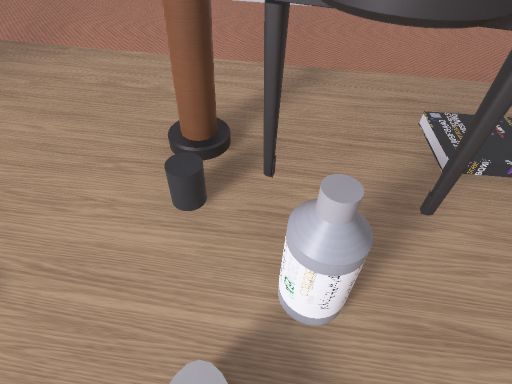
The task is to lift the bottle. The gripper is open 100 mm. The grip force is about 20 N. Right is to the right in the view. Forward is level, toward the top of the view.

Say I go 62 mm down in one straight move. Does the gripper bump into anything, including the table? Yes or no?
No
